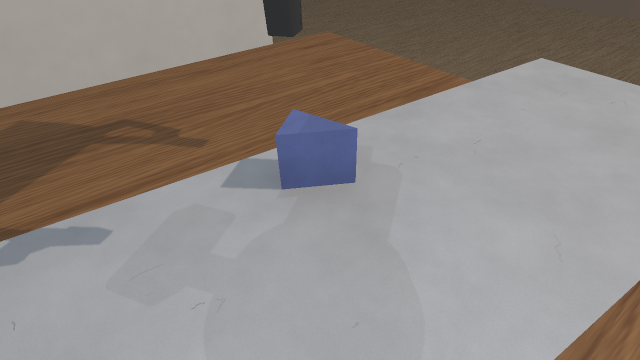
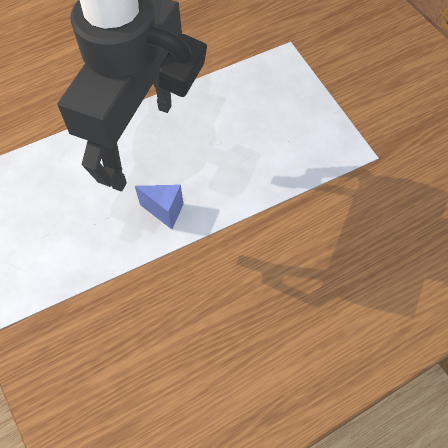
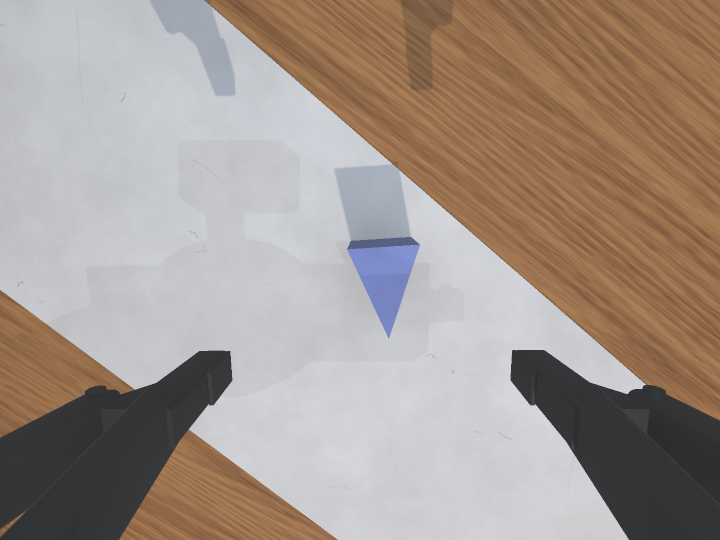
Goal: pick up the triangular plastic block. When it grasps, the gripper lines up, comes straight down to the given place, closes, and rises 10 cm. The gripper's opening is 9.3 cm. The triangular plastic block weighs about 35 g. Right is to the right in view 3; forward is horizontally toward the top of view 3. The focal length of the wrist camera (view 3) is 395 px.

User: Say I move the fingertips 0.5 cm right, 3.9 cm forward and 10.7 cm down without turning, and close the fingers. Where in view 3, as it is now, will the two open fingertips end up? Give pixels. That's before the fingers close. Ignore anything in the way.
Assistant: (299, 227) and (458, 225)

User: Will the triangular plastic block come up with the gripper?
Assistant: No.
